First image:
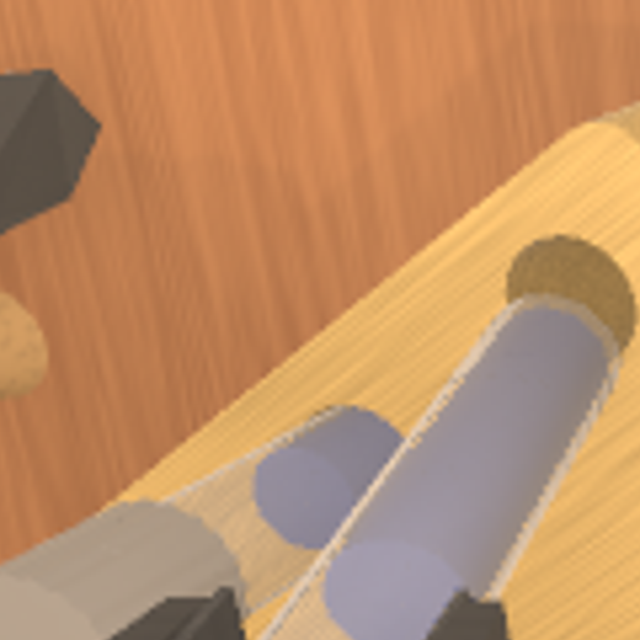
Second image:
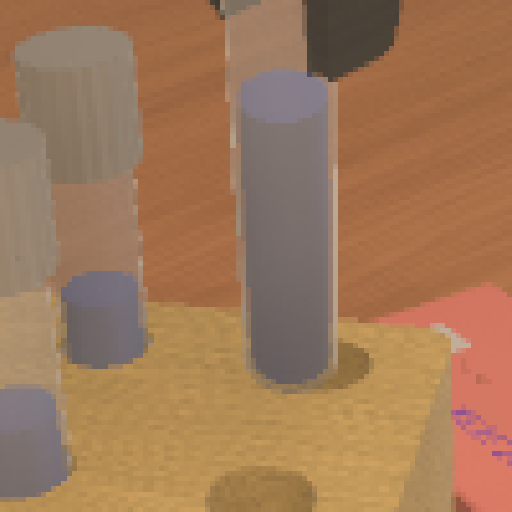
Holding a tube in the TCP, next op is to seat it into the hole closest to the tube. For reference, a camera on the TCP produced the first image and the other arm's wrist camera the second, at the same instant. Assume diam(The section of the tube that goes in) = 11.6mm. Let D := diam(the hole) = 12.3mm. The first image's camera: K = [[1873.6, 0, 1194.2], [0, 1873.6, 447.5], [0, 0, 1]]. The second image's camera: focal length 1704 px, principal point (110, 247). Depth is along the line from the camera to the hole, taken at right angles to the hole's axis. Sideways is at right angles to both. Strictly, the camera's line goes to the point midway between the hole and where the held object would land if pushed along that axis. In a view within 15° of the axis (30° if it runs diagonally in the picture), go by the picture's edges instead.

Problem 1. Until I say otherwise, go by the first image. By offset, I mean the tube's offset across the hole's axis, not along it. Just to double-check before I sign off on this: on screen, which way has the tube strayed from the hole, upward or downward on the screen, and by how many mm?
Downward, 3 mm

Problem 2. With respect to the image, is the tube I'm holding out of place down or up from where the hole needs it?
down

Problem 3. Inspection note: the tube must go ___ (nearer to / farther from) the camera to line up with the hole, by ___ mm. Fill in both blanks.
Nearer to, 3 mm

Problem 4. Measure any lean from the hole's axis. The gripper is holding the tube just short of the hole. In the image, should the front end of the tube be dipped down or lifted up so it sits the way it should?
down

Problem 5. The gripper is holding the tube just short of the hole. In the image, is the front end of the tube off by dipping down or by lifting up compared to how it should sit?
up

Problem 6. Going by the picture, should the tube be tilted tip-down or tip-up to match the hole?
tip-down

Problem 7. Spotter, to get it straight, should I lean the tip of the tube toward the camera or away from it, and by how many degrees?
Toward the camera, 6.0°
